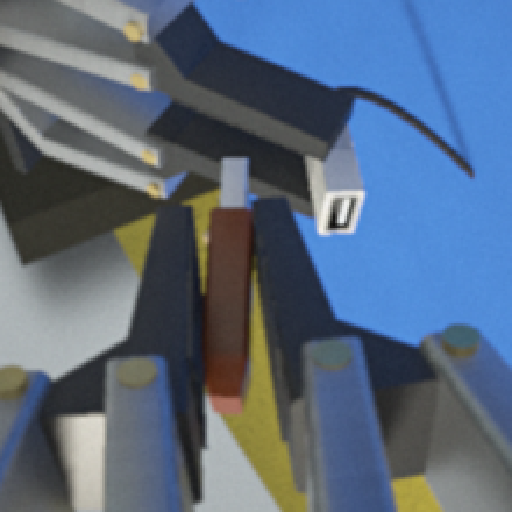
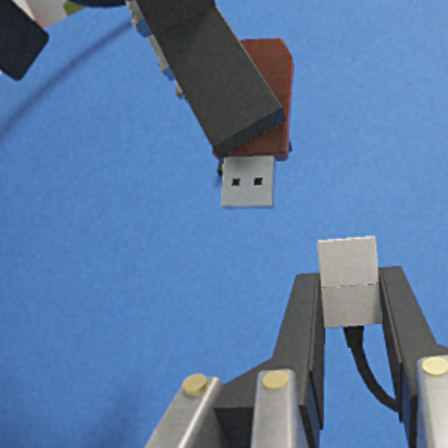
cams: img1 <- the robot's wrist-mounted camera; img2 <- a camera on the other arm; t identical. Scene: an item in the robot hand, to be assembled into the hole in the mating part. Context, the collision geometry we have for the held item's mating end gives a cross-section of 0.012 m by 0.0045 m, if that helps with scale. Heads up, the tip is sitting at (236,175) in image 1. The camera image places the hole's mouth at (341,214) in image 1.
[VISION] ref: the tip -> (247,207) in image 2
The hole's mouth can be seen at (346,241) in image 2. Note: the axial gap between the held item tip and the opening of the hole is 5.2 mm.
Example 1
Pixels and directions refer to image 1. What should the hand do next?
Tilt the item's rear end 7° right and 4° toward the camera, pivoting on its tip. Twist it 3° clockwise, as seen from its rear end. Move the item 20.2 mm right and 26.0 mm away from the camera. Then slide it straight in.
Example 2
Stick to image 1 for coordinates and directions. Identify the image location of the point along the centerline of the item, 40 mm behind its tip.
(227,382)
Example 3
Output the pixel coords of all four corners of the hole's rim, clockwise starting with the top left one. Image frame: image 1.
(333,198), (356,197), (347,229), (326,230)
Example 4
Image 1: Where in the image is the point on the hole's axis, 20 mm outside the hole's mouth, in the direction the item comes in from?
(356,291)
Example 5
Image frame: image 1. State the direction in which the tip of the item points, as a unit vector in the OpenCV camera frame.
[0.00, -0.85, 0.53]
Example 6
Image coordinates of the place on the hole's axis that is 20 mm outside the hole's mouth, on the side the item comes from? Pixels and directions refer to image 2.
(341,175)
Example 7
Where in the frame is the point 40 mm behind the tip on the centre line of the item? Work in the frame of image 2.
(259,55)
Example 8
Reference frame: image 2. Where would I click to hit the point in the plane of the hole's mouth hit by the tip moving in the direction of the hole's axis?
(248,229)
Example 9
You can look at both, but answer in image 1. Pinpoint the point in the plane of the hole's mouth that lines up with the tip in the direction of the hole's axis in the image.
(234,154)
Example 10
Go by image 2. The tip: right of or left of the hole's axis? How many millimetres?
Left, 24.8 mm
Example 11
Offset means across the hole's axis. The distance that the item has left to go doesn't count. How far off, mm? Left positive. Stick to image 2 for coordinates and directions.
24.8 mm
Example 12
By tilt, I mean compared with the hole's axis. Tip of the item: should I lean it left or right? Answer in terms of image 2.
Right.
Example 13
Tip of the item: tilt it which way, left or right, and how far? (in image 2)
4° to the right
